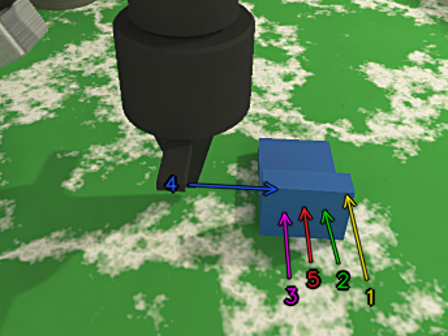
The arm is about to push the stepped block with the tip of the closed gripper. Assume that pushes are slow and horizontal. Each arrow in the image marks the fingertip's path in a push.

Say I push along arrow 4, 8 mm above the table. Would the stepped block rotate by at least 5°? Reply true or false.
false
